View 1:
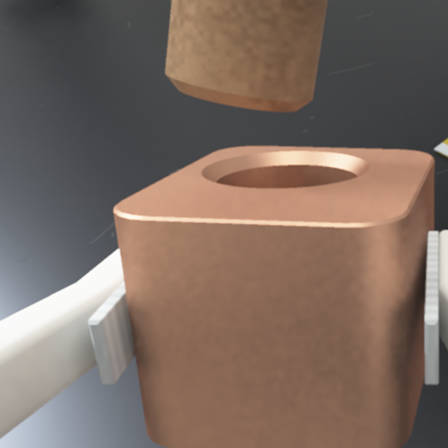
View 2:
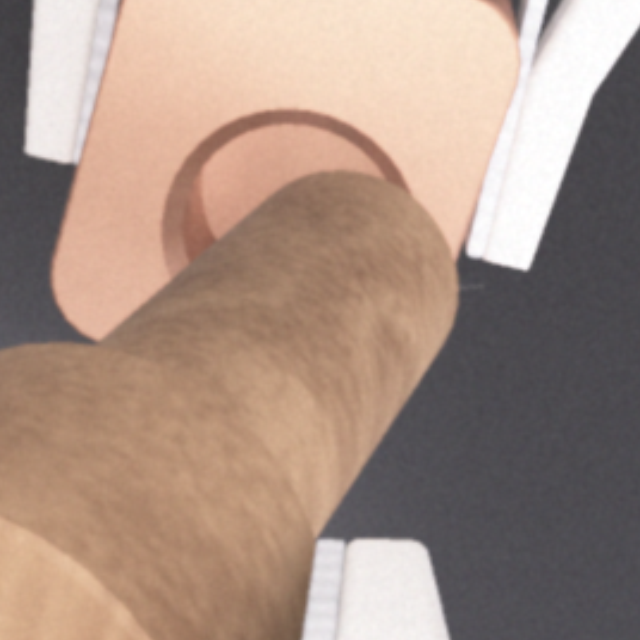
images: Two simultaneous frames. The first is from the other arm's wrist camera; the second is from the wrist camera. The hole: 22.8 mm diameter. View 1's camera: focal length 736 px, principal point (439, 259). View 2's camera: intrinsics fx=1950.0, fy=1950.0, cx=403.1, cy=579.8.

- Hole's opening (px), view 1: (287, 167)
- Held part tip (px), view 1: (239, 98)
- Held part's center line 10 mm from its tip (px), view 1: (247, 33)
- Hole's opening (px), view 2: (290, 239)
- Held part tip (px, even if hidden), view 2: (350, 277)
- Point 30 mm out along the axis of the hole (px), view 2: (268, 327)
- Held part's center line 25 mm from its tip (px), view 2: (281, 356)
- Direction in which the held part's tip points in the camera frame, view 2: [0.22, -0.41, 0.89]
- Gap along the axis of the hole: 11.2 mm
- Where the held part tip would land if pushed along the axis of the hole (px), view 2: (355, 247)
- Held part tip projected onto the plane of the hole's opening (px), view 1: (245, 168)
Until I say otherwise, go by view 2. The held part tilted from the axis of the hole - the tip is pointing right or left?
Right
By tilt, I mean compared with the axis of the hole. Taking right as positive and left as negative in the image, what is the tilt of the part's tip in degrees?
11°
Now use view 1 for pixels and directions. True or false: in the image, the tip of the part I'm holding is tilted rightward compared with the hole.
False
